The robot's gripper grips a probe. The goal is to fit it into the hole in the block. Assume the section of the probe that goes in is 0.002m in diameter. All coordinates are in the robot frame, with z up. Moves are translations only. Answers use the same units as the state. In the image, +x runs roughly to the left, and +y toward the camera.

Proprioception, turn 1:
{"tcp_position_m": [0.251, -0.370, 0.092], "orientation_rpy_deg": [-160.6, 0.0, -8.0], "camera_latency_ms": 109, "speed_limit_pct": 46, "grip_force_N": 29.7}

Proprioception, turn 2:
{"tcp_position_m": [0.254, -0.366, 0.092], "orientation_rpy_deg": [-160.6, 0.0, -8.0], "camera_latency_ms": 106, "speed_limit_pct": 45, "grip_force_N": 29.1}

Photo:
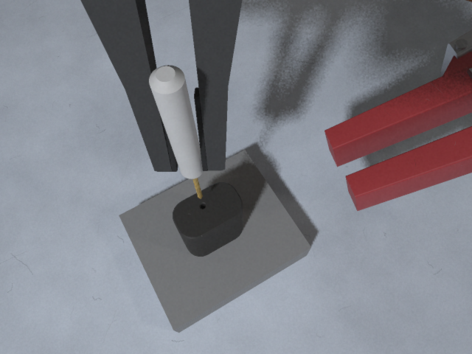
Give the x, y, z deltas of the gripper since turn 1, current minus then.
[0.003, 0.004, 0.000]

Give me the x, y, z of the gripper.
[0.254, -0.366, 0.092]

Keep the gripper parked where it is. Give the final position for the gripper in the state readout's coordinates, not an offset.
[0.254, -0.366, 0.092]
